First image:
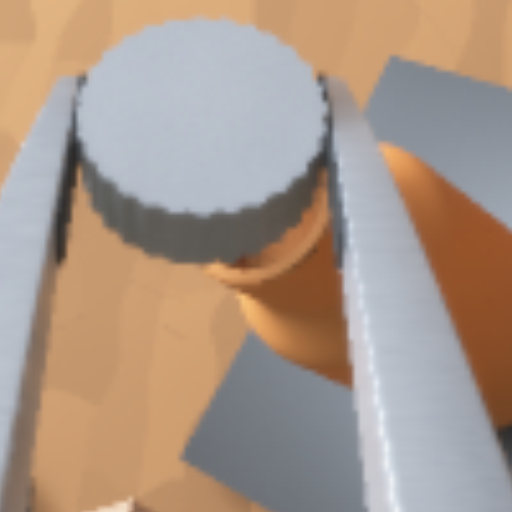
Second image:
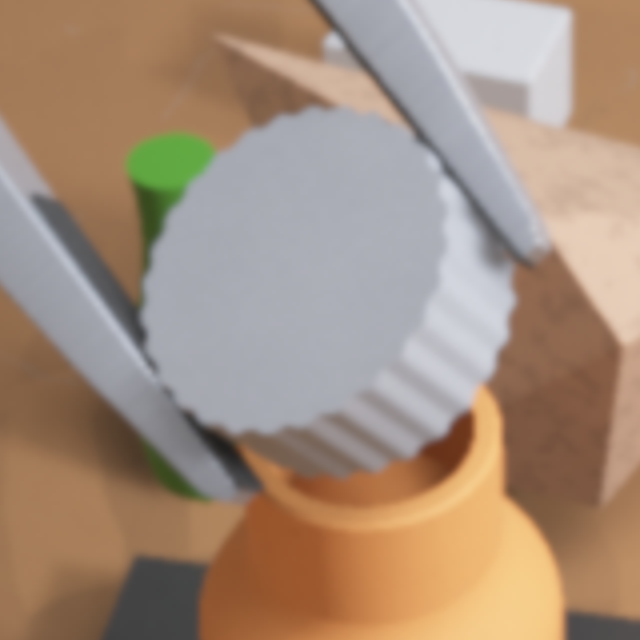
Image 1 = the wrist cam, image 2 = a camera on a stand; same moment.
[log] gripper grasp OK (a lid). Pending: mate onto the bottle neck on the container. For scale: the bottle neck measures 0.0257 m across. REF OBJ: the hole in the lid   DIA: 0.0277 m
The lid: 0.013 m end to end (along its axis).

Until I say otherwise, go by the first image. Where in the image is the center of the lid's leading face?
(201, 165)
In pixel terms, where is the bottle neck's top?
(258, 200)
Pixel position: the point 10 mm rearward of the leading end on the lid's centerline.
(201, 122)
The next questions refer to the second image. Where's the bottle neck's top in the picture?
(368, 429)
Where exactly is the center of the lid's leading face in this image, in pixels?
(361, 317)
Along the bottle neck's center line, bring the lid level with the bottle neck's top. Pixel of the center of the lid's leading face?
(368, 428)
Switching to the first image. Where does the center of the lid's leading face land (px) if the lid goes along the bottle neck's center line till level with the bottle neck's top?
(257, 201)
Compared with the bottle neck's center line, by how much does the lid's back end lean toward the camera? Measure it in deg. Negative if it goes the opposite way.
21
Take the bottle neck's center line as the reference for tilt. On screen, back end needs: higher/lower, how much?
Lower, 28°
